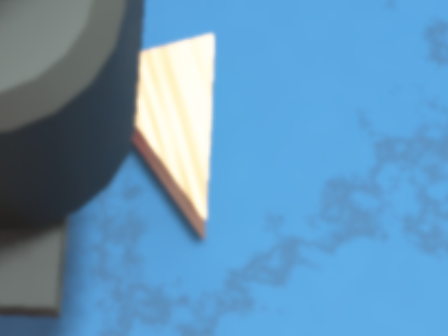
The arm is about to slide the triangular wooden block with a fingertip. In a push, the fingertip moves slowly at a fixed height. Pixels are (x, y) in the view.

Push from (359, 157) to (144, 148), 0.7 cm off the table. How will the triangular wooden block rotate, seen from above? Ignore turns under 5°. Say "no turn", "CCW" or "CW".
CW
